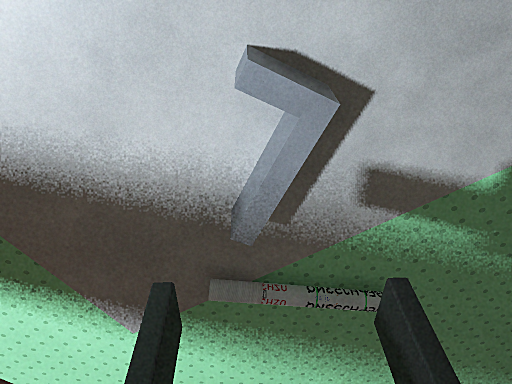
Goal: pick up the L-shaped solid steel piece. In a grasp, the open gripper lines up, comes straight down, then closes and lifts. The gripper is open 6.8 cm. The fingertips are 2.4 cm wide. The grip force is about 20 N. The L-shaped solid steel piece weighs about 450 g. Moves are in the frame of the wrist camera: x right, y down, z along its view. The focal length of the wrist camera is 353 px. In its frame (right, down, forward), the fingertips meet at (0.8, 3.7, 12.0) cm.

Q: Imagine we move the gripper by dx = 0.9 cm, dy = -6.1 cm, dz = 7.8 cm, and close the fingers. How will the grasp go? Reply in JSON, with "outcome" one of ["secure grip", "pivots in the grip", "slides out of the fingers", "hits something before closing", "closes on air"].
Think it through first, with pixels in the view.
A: Open fingertips: (226, 151) and (347, 149)
Their height above the table: 1.4 cm
Way in: clear.
The fingers overlap it by 1.6 cm from their tips.
Width at the pads: 2.5 cm
Once gripped, the pads press on it head-on.
Weight: about 450 g
Center of mass: (275, 146), 0.6 cm horizontally from the middle of where it's gripped
The pads can hold that.
Answer: {"outcome": "secure grip"}

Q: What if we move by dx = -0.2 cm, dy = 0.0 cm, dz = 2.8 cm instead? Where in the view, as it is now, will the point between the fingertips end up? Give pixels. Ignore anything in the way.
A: (270, 281)

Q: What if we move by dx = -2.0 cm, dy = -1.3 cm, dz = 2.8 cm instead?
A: (226, 249)

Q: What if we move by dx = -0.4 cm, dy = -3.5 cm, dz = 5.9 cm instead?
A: (264, 196)

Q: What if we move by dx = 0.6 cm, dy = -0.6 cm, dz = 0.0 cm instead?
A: (297, 284)

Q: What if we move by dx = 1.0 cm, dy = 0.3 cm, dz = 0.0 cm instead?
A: (308, 310)

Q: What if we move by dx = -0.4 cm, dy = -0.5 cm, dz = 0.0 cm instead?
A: (267, 286)

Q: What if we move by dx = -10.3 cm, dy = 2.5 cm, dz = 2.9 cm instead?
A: (30, 340)

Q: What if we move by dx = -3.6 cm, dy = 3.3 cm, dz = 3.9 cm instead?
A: (194, 349)
